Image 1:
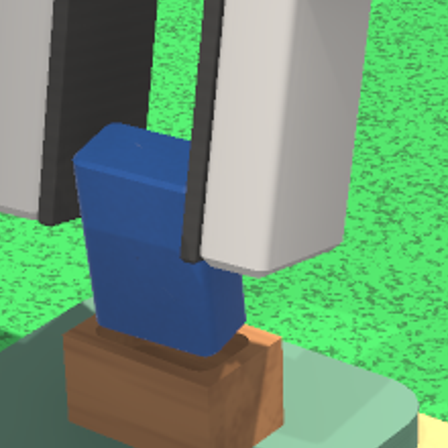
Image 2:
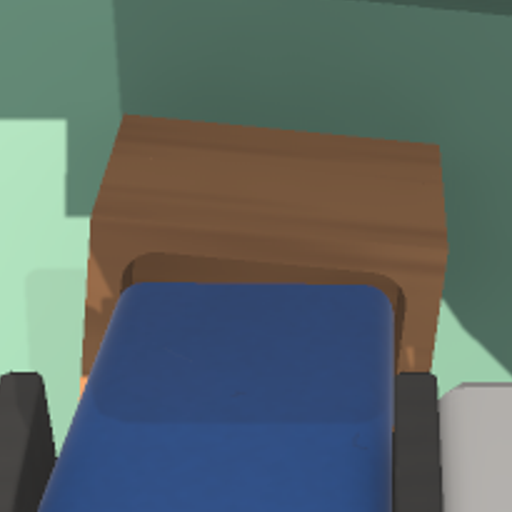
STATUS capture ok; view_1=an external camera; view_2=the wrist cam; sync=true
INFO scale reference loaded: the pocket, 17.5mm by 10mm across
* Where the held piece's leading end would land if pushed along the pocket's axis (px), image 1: (172, 336)
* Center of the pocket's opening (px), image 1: (171, 335)

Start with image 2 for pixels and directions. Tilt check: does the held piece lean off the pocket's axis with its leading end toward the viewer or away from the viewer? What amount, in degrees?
Away, 8 deg

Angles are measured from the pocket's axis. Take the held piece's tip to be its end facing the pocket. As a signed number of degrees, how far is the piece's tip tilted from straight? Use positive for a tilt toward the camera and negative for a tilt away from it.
-8°

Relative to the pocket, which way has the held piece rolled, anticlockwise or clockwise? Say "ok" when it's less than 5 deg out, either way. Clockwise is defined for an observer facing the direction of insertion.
Anticlockwise
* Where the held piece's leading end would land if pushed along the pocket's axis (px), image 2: (258, 330)
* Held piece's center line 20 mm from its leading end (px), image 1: (153, 179)
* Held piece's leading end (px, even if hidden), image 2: (255, 350)
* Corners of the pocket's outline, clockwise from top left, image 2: (123, 248), (410, 276), (391, 412), (113, 386)
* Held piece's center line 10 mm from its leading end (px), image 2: (237, 450)
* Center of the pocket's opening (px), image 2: (259, 332)

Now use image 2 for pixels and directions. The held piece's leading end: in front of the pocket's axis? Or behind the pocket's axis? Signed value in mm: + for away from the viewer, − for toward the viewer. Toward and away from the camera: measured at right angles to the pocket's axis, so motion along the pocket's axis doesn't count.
-0.1

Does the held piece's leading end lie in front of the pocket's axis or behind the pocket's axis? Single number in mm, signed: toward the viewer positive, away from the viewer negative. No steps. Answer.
+0.1
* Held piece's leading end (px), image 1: (171, 322)
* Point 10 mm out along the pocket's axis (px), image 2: (246, 450)
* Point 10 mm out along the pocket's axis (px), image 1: (168, 260)

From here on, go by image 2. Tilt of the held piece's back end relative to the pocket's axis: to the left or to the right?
Left

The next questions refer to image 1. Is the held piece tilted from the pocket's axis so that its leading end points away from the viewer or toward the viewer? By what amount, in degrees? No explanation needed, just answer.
Away, 7 deg

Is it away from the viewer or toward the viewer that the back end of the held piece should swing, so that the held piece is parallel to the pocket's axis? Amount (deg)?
Away, 7 deg
